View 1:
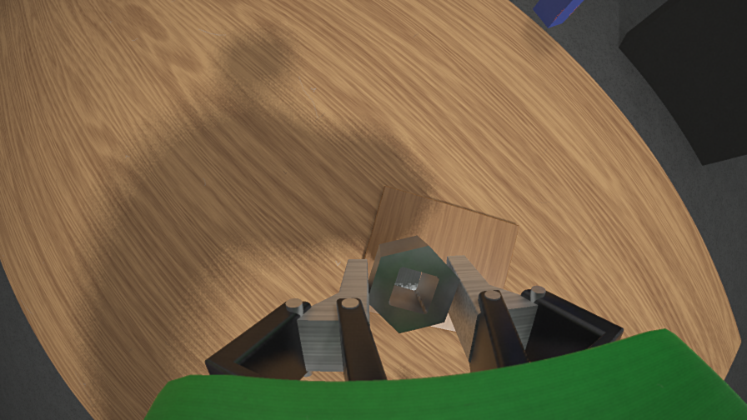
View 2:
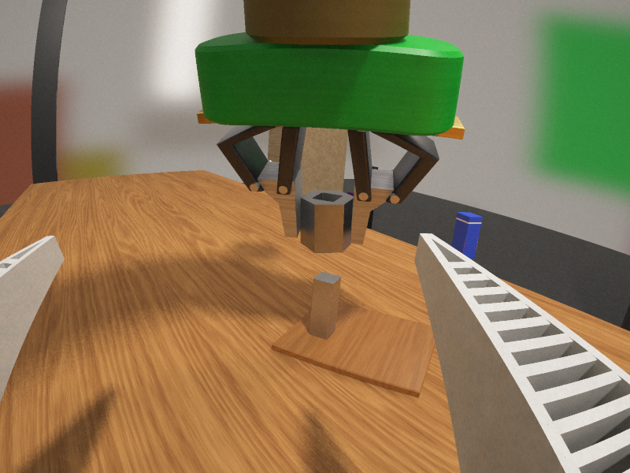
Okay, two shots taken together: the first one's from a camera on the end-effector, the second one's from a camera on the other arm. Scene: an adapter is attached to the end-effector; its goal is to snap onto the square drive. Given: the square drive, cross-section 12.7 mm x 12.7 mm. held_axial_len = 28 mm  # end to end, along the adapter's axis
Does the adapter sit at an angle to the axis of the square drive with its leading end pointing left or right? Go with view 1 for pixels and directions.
right
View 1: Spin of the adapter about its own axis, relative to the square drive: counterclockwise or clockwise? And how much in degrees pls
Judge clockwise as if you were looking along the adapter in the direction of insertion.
clockwise, 1°
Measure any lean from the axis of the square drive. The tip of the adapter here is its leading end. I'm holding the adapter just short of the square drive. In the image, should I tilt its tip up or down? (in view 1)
Down
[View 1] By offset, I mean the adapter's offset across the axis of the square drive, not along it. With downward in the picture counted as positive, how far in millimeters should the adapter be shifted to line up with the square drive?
+5.3 mm
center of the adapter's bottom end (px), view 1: x=405, y=271
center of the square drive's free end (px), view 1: x=405, y=278
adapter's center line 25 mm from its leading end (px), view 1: x=412, y=288
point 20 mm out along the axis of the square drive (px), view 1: x=413, y=284
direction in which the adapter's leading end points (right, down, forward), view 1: [-0.01, -0.04, 1.00]
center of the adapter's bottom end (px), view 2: x=326, y=243
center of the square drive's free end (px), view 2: x=327, y=277
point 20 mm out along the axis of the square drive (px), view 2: x=330, y=245
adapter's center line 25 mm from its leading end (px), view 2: x=327, y=201
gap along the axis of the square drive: 19.2 mm
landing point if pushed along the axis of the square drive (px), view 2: x=324, y=273
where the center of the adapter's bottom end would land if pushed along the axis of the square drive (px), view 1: x=399, y=267
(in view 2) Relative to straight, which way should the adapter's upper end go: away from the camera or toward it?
Its upper end should go away from the camera.
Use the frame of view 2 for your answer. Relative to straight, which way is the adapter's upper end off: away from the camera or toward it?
Its upper end is off toward the camera.
